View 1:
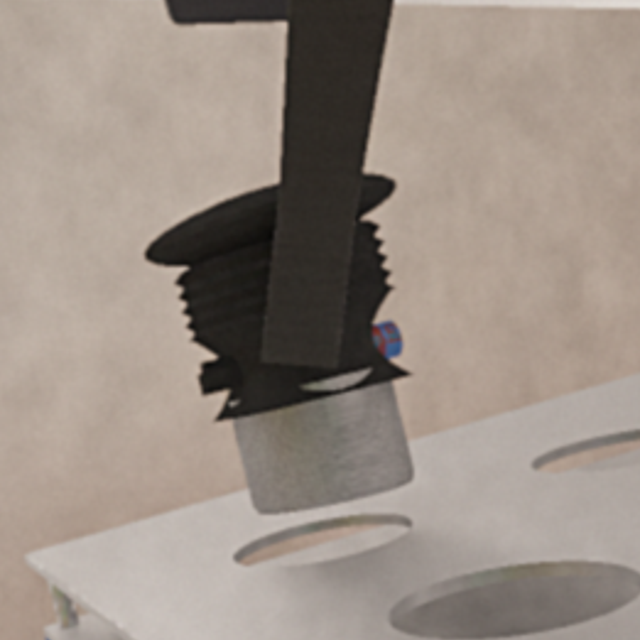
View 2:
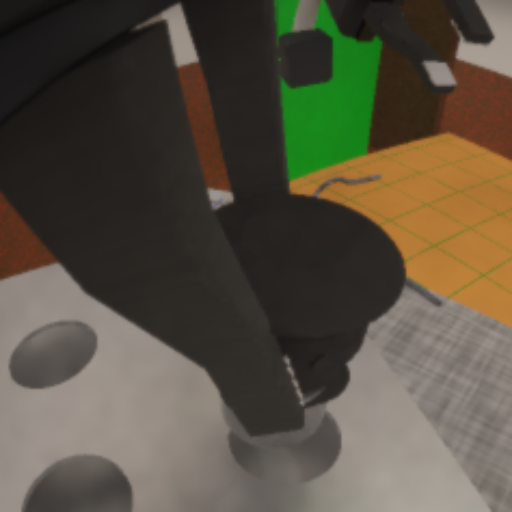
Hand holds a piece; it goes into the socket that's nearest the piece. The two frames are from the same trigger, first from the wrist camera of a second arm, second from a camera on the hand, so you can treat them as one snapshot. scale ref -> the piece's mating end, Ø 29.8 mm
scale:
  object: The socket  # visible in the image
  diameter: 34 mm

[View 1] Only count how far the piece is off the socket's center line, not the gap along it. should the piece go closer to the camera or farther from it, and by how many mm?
farther from the camera, 4.0 mm
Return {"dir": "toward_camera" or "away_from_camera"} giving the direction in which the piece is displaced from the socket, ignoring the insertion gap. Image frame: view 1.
{"dir": "toward_camera"}
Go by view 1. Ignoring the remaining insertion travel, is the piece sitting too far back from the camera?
No.
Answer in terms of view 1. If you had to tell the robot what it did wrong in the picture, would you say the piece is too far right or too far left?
I'd say it's too far right.
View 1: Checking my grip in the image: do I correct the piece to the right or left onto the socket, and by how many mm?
Left, 4.2 mm
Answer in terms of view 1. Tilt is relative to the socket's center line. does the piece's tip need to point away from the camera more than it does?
yes
